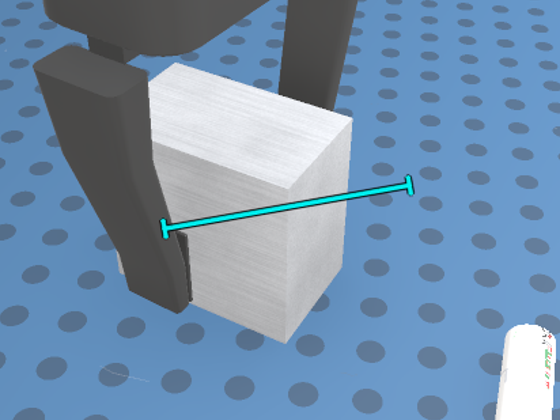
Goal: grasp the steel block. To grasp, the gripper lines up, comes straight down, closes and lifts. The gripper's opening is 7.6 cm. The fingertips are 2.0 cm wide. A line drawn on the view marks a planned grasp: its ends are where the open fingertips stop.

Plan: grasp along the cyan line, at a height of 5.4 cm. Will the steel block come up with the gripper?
No.
